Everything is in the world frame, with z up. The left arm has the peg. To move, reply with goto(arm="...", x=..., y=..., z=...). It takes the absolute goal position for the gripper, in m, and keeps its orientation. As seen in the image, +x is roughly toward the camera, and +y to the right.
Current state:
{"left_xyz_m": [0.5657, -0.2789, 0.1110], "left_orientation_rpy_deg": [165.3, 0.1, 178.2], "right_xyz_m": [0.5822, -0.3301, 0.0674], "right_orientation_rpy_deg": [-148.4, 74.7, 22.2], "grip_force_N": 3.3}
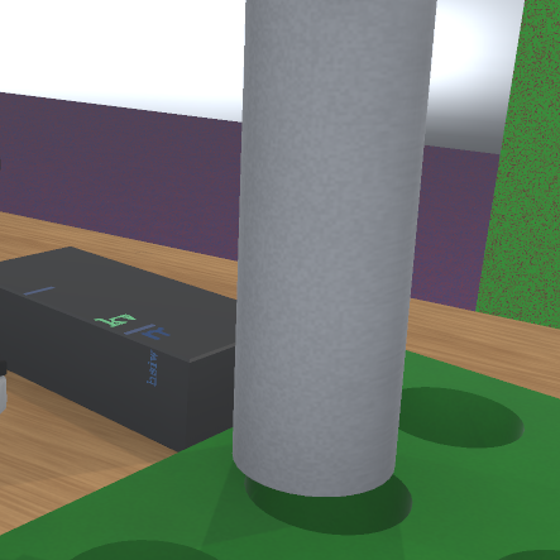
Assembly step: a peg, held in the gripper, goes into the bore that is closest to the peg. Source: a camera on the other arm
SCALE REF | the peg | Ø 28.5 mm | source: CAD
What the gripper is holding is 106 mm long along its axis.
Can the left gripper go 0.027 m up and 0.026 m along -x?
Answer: goto(arm="left", x=0.5397, y=-0.2789, z=0.1380)
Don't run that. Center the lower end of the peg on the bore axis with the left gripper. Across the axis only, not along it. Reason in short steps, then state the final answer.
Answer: Now at [0.5657, -0.2789, 0.1110]
Move by [0.0056, 0.0028, 0.0000]
x: 0.5657 + 0.0056 = 0.5713
y: -0.2789 + 0.0028 = -0.2761
z: 0.1110 + 0.0000 = 0.1110
=> goto(arm="left", x=0.5713, y=-0.2761, z=0.1110)
